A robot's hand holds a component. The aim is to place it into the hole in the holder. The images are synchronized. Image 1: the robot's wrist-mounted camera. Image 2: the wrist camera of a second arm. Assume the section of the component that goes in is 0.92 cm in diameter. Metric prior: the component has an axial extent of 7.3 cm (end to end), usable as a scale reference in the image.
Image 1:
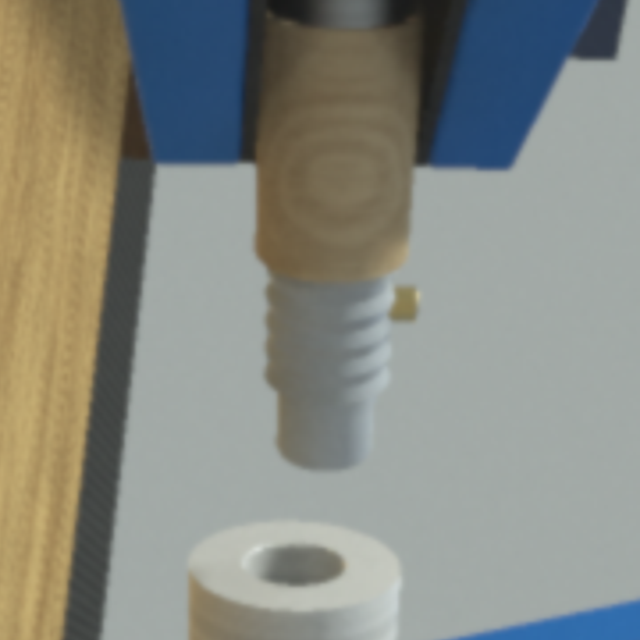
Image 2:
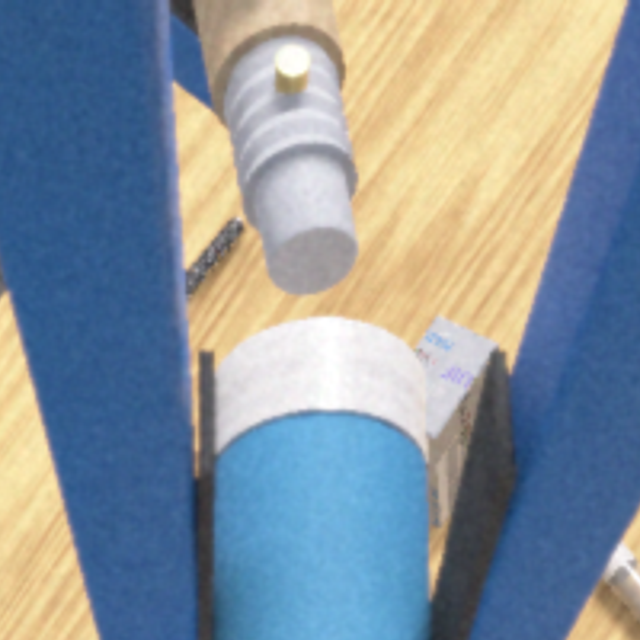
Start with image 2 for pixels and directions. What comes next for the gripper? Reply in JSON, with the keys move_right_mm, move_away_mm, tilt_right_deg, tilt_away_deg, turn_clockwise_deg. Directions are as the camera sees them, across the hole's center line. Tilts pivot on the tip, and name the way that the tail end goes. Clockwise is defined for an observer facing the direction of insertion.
{"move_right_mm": 0.1, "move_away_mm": 2.4, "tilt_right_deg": 9, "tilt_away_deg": 0, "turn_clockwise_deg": 0}
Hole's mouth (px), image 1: (294, 563)
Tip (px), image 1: (323, 448)
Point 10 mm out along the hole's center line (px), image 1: (297, 470)
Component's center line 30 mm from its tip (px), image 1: (335, 141)
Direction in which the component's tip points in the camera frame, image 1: [-0.01, 0.80, 0.60]
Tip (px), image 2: (313, 262)
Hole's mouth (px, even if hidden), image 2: (316, 393)
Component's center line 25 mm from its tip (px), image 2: (270, 44)
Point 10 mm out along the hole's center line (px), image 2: (315, 301)
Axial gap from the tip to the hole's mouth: 12.4 mm
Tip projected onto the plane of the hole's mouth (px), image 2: (315, 377)
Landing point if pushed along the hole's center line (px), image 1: (318, 565)
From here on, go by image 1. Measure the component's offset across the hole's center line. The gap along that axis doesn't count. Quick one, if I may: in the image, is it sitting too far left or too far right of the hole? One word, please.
right
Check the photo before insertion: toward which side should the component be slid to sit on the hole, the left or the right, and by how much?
The left, 2.4 mm
